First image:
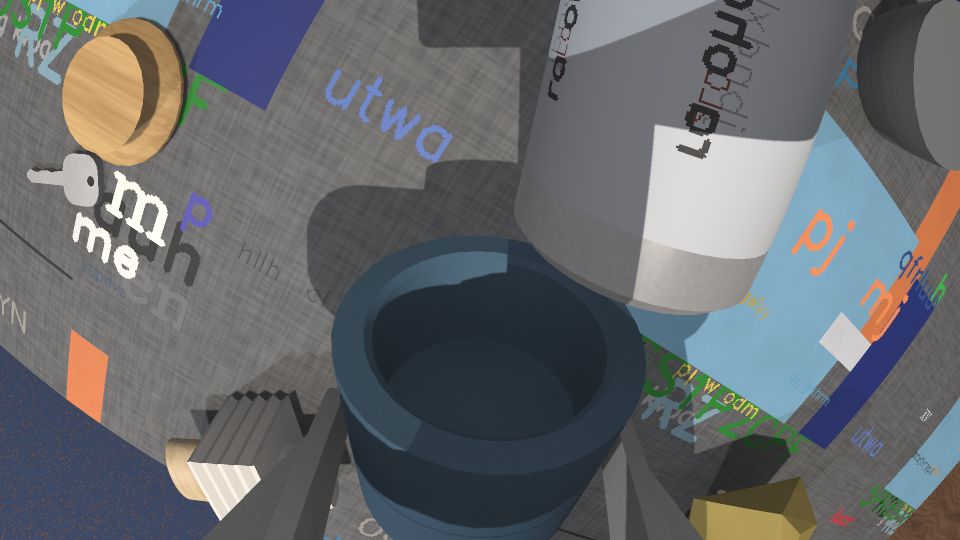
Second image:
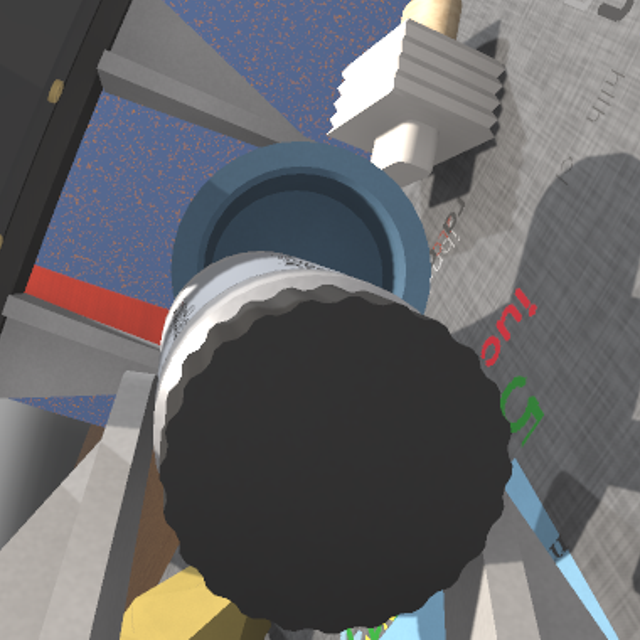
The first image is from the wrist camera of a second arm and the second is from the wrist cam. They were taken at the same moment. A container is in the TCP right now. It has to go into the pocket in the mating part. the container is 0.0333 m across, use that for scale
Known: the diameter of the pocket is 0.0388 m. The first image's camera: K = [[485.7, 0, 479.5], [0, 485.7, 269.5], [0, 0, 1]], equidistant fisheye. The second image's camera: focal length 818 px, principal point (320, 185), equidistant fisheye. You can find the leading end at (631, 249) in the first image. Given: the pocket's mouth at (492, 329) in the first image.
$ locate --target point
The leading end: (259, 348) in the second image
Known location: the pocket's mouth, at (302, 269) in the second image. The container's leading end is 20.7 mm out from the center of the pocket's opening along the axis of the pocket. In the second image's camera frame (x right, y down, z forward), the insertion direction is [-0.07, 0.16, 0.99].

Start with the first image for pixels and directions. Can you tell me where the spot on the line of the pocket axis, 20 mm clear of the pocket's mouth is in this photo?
(509, 227)

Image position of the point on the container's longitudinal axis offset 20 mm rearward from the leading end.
(678, 106)

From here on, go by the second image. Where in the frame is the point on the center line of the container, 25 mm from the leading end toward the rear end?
(277, 376)

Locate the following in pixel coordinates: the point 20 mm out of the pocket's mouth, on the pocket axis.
(307, 263)

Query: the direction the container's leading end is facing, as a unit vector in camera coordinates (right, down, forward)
[-0.18, 0.04, 0.98]

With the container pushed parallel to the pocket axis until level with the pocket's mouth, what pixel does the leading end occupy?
(260, 343)

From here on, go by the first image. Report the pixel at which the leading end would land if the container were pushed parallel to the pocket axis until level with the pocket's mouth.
(593, 351)

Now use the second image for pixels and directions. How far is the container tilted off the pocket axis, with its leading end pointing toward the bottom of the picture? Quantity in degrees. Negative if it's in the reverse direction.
-7

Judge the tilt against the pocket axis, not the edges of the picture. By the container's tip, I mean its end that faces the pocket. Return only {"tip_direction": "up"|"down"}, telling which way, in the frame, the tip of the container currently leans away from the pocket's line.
{"tip_direction": "up"}

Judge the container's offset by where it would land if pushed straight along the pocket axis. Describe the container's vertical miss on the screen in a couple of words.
Too far down

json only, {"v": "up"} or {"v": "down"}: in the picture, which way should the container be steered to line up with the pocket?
{"v": "up"}

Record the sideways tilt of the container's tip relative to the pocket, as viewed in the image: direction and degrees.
Left, 6°

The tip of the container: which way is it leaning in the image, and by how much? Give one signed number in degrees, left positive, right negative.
6°
